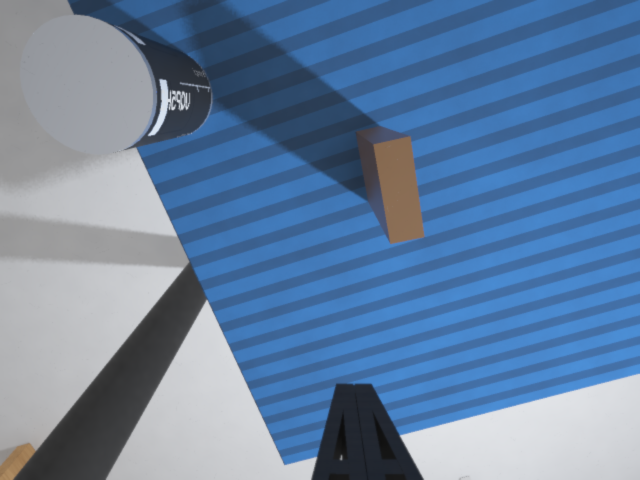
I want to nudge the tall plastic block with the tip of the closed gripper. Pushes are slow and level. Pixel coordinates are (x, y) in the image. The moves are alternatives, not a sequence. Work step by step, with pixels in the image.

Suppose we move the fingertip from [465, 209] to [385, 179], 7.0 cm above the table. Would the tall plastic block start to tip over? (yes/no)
Center of mass: [384, 176]
The push is 7.0 cm up, and the edge of the base is 1.2 cm past the center of mass.
Tipping takes table friction over about 0.2, and most tables have more.
Answer: yes

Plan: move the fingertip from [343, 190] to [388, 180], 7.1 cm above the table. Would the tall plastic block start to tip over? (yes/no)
Center of mass: [384, 176]
The push is 7.1 cm up, and the edge of the base is 1.1 cm past the center of mass.
Tipping takes table friction over about 0.2, and most tables have more.
Answer: yes
